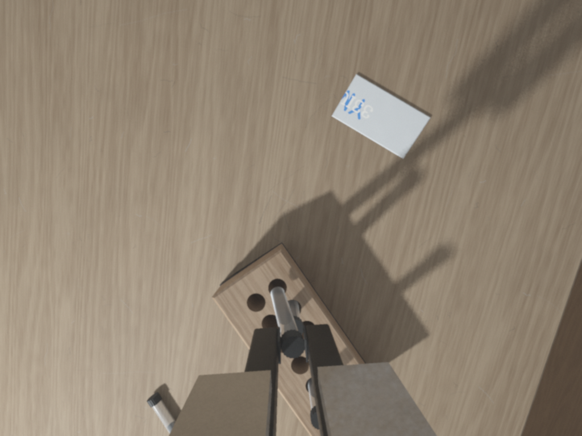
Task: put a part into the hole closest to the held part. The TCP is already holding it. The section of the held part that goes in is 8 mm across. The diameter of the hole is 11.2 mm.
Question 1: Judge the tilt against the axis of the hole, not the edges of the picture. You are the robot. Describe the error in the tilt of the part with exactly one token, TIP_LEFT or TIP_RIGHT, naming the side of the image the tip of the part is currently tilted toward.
TIP_LEFT
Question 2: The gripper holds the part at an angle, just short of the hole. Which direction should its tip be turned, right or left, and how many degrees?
Right, 7.3 degrees
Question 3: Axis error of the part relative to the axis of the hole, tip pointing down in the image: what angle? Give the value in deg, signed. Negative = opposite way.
-7.2
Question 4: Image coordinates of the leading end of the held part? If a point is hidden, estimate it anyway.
[277, 292]
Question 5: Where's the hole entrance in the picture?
[277, 287]
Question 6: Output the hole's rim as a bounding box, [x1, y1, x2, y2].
[268, 278, 286, 297]
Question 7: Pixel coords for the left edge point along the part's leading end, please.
[271, 293]
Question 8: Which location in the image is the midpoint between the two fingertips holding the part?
[292, 335]
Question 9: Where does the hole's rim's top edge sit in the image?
[277, 278]
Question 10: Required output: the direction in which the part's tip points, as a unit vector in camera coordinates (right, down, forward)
[-0.15, -0.16, 0.98]
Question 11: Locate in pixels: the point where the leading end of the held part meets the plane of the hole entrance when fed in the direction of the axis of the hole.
[277, 290]
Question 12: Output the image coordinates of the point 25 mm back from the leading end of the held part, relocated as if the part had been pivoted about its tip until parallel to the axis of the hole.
[276, 305]
